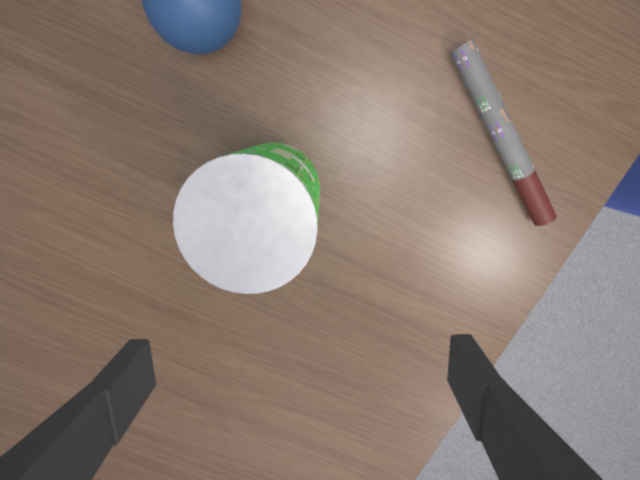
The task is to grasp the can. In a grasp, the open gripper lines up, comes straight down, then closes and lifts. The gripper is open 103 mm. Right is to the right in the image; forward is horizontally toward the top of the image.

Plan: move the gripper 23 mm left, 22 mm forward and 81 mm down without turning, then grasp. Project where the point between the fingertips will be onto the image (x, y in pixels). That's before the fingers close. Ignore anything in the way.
(264, 236)

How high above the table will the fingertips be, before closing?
96 mm

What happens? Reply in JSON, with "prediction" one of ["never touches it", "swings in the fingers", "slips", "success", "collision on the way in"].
{"prediction": "success"}

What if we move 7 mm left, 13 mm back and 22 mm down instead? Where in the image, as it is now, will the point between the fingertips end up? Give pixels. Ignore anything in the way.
(287, 356)

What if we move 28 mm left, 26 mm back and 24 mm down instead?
(237, 381)

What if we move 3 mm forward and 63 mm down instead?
(307, 282)

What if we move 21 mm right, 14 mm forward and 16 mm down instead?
(358, 303)
